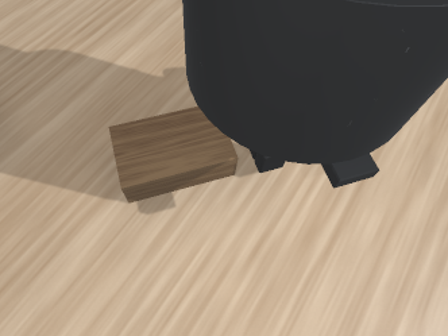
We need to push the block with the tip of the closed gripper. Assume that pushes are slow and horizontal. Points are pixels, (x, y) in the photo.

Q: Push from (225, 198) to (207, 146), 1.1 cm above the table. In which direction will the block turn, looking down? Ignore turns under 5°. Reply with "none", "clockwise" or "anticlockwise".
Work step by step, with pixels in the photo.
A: In the photo, it goes mostly up.
The center of mass is at (173, 151).
The push's line passes right of the center of mass.
Pushing up, right of the center of mass, turns it counterclockwise.
Answer: anticlockwise
